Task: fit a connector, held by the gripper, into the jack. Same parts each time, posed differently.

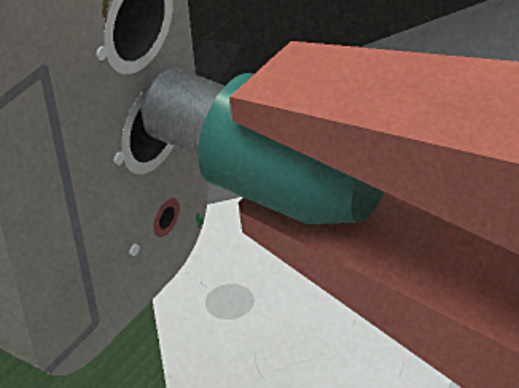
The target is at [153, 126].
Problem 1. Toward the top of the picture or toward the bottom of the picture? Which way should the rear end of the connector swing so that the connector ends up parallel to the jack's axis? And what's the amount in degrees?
0°

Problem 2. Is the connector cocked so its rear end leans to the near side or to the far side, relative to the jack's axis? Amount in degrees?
0°

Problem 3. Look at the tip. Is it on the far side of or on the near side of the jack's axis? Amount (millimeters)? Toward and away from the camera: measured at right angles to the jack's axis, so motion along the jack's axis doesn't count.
near side, 4 mm
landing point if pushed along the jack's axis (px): [151, 97]
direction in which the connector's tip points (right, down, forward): [-0.85, -0.36, 0.38]
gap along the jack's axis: 1 mm

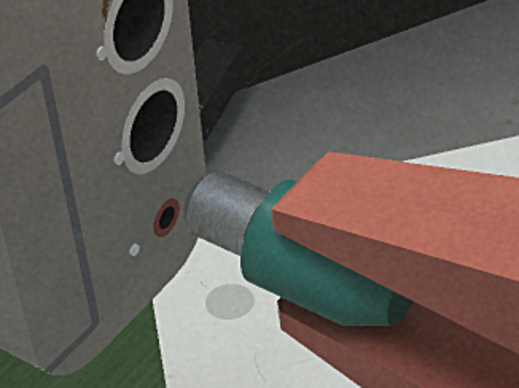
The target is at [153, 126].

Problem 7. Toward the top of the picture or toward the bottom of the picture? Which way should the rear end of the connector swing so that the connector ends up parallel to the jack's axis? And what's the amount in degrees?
up, 1°

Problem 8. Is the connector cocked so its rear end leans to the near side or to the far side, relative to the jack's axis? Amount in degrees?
far side, 1°

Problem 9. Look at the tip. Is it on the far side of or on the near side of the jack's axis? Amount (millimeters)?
far side, 9 mm
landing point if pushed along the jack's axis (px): [162, 183]
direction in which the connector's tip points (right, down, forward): [-0.86, -0.37, 0.36]
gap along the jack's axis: 7 mm

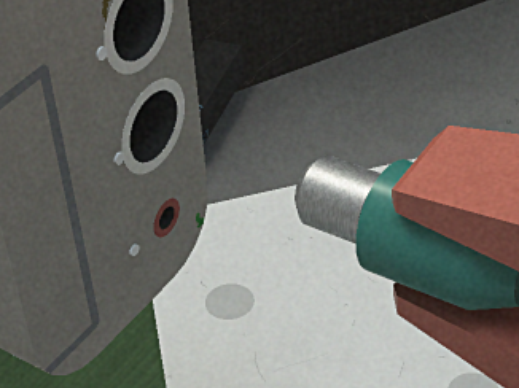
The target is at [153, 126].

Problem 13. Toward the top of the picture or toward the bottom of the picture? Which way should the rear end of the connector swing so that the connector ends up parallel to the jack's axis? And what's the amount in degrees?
down, 2°

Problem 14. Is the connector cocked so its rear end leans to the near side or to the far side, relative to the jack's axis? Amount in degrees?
near side, 5°

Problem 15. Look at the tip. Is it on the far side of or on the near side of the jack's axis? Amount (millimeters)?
far side, 6 mm
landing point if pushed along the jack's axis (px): [174, 132]
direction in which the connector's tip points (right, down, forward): [-0.84, -0.31, 0.45]
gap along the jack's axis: 26 mm

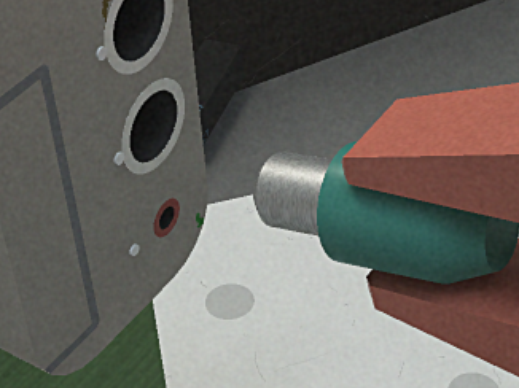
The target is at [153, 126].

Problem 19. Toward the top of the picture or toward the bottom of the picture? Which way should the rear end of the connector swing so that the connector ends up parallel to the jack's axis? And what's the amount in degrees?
down, 10°

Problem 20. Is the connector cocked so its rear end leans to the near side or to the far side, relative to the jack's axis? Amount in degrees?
near side, 8°

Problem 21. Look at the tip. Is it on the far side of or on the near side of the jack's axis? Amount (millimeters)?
near side, 2 mm
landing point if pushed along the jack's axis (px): [143, 135]
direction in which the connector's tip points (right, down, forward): [-0.86, -0.16, 0.49]
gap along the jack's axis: 23 mm

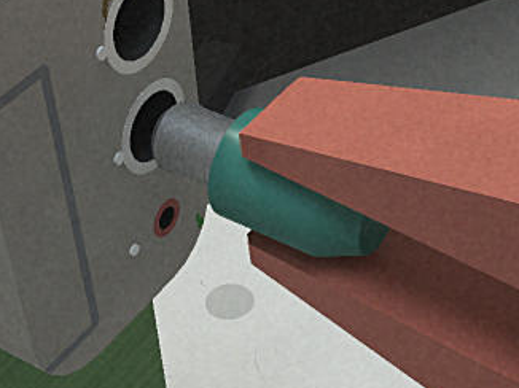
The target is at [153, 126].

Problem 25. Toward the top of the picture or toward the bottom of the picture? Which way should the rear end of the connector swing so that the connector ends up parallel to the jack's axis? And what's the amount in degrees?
0°

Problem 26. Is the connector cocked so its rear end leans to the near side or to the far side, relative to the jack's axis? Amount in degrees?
0°

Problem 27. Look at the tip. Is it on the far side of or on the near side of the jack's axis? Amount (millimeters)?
0 mm
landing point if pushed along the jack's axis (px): [153, 126]
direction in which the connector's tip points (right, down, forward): [-0.85, -0.36, 0.38]
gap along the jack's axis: 3 mm

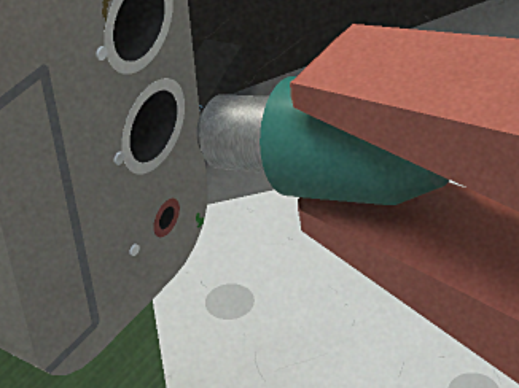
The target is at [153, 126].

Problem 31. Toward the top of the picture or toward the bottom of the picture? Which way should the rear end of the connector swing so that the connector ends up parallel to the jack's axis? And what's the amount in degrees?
down, 15°

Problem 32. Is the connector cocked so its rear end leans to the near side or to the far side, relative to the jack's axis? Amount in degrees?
near side, 6°

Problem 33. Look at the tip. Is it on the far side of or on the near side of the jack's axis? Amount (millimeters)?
near side, 3 mm
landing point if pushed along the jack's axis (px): [150, 106]
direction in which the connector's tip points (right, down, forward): [-0.88, -0.09, 0.47]
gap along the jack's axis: 11 mm

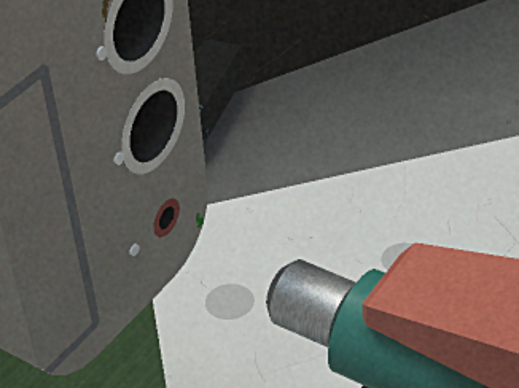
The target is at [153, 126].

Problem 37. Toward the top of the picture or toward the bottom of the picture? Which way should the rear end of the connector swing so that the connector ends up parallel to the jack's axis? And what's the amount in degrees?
down, 1°

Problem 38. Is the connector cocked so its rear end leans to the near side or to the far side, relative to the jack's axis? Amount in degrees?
far side, 2°

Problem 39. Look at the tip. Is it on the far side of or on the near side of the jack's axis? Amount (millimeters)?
far side, 16 mm
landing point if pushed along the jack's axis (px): [163, 236]
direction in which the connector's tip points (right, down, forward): [-0.87, -0.35, 0.35]
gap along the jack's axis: 23 mm

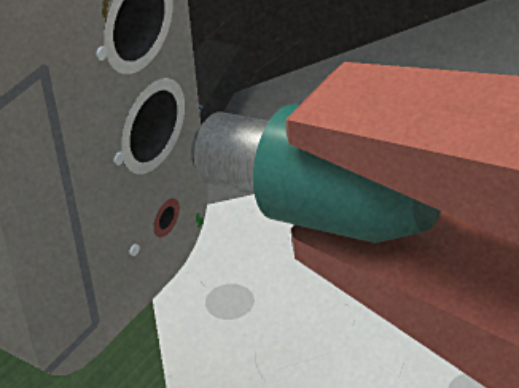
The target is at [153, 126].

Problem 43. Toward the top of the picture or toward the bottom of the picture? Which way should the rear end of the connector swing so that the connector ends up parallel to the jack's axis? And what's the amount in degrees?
down, 9°

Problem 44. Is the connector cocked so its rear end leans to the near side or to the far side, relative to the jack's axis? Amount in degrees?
near side, 4°

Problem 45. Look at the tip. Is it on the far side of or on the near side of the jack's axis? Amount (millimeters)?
0 mm
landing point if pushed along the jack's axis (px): [154, 125]
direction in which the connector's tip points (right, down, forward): [-0.88, -0.20, 0.44]
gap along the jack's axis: 10 mm
